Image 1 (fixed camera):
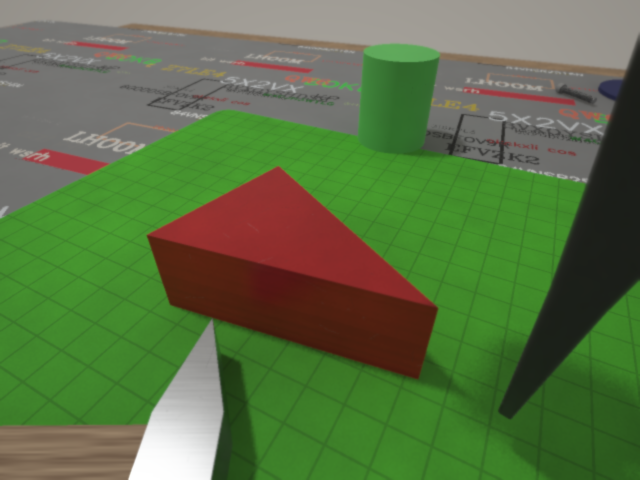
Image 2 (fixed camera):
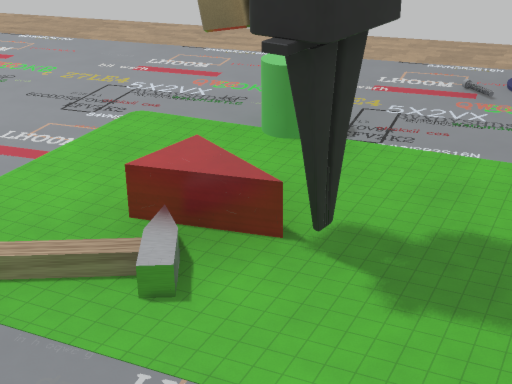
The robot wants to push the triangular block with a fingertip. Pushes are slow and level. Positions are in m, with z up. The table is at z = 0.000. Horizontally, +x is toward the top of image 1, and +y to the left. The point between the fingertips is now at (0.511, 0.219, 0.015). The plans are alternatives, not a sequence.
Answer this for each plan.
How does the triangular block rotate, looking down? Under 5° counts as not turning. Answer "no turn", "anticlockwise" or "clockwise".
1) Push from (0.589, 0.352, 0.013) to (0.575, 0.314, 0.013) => no turn
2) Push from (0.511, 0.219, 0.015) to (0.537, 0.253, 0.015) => no turn
